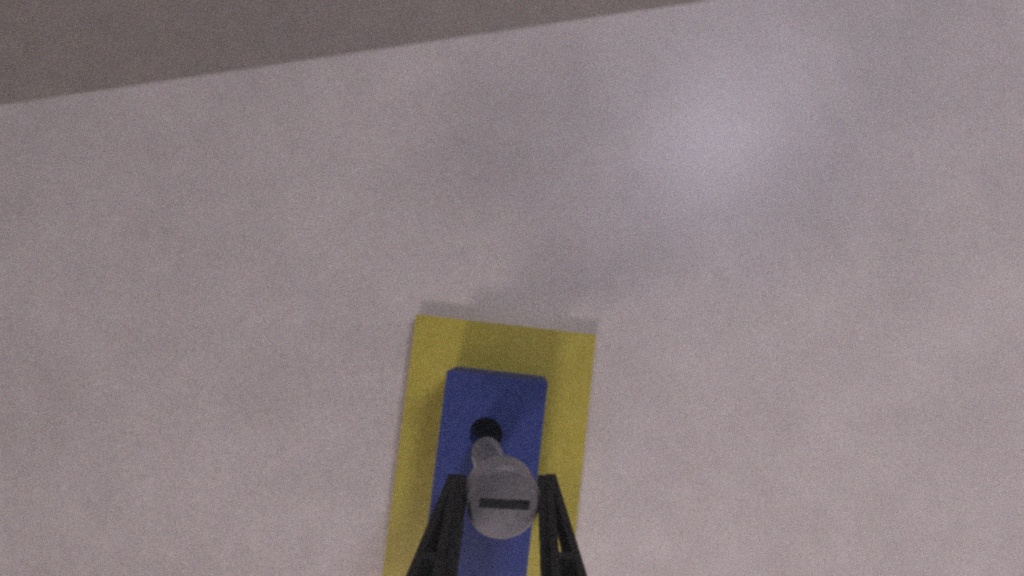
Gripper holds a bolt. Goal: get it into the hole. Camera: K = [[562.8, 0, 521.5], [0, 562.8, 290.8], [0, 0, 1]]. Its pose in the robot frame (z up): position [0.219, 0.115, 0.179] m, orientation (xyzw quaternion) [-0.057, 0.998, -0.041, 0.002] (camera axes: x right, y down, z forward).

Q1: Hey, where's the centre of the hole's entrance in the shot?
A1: (485, 434)

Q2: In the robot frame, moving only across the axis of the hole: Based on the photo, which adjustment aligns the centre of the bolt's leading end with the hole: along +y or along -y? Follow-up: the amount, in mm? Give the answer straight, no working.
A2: 5 mm -y

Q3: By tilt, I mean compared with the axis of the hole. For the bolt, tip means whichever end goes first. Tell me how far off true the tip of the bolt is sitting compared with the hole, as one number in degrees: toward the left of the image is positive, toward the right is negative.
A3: 10°

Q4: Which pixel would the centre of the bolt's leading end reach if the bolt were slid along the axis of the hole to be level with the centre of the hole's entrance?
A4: (486, 449)

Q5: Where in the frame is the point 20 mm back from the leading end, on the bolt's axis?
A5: (493, 473)

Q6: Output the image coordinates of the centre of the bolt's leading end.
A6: (485, 451)

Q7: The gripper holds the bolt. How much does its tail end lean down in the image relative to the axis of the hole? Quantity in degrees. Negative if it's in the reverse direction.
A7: 7

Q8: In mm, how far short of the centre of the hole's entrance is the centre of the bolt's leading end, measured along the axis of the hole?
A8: Unclear when looking along the axis: roughly 0 to 6 mm. A look from the side would settle it.

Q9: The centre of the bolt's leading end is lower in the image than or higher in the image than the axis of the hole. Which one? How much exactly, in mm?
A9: 5 mm lower

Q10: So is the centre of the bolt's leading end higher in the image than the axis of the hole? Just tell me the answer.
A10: no

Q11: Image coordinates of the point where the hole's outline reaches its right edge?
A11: (502, 434)

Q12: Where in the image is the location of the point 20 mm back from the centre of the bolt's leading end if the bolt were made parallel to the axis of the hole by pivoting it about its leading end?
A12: (481, 464)

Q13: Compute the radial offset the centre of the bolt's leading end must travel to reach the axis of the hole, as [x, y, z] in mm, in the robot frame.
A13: [0.8, -4.9, 0.0]

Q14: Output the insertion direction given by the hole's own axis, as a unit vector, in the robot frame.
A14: [0.00, 0.00, -1.00]

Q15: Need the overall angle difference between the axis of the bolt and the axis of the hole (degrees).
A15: 13
